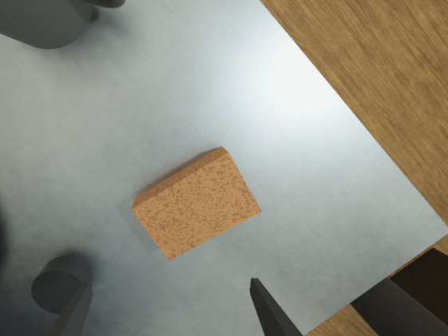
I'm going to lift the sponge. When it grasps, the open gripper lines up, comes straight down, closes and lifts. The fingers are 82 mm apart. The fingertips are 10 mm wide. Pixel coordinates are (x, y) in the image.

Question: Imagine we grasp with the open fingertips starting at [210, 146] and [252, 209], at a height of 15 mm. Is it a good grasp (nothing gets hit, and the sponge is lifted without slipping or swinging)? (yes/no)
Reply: yes
